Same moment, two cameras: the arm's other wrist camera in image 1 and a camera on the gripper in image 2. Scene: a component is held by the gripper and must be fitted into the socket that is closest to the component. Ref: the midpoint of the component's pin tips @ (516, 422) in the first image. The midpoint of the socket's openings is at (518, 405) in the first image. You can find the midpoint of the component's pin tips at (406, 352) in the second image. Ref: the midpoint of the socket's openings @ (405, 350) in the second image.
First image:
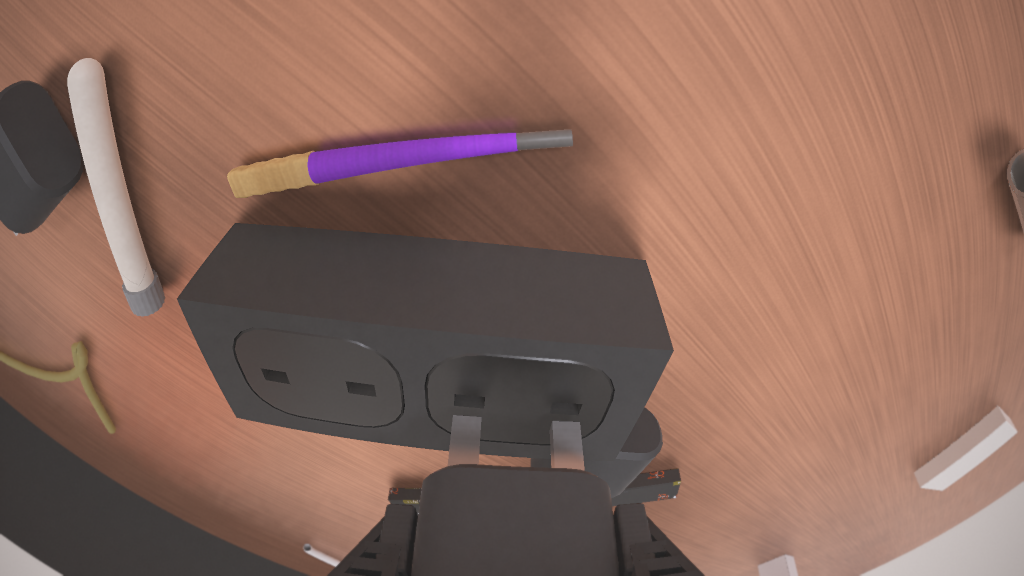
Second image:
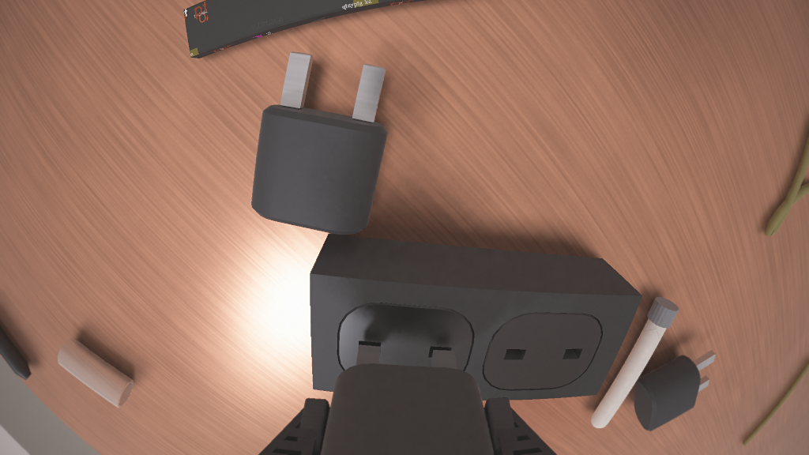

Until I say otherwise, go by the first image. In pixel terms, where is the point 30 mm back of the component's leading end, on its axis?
(515, 548)

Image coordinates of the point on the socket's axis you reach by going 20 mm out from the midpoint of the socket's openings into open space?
(516, 485)

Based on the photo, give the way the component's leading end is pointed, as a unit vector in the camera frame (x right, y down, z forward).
[0.01, -0.63, 0.77]

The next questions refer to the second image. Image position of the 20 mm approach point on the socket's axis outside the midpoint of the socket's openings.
(406, 396)

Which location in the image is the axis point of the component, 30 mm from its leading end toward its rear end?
(407, 431)

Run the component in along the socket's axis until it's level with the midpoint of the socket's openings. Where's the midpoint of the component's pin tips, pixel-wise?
(406, 345)

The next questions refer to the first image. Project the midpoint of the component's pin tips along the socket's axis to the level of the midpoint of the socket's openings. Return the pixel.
(516, 410)

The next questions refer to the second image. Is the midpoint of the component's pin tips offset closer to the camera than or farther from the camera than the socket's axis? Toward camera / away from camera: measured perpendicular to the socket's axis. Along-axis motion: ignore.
closer

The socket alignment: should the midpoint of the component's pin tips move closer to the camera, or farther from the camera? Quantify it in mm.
farther, 1.9 mm

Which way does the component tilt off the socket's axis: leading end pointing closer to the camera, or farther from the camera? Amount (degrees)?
closer, 1 degree

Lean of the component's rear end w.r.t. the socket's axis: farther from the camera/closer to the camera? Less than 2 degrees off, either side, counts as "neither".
neither

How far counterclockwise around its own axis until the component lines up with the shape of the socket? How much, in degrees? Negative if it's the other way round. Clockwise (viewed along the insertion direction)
-1

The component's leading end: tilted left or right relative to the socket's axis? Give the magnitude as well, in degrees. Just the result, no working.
right, 1 degree

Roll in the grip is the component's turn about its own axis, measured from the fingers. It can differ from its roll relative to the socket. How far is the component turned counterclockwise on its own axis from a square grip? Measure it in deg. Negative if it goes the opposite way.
-5

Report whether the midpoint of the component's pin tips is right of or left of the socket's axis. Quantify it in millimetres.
right, 0.4 mm
